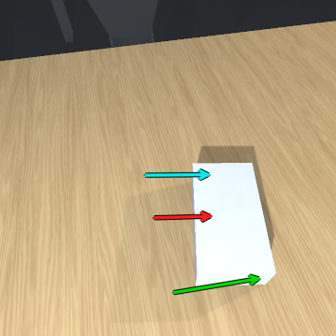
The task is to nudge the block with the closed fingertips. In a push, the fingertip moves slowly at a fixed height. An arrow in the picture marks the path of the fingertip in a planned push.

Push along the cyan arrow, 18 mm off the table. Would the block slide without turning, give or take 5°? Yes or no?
No
